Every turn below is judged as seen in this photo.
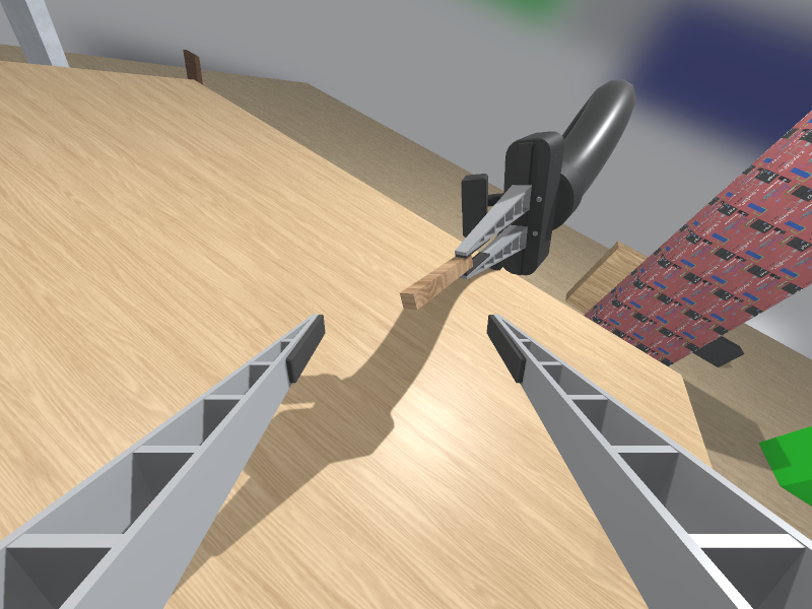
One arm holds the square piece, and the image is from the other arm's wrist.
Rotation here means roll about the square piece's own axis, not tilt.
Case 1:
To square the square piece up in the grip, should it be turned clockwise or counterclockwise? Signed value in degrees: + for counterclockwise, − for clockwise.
-10
